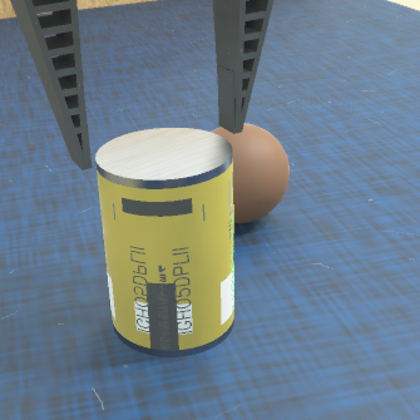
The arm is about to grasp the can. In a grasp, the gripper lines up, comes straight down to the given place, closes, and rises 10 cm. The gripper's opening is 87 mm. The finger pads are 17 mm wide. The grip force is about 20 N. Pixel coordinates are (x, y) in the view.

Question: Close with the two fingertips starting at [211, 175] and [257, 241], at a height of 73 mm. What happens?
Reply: It slips out as the fingers close.
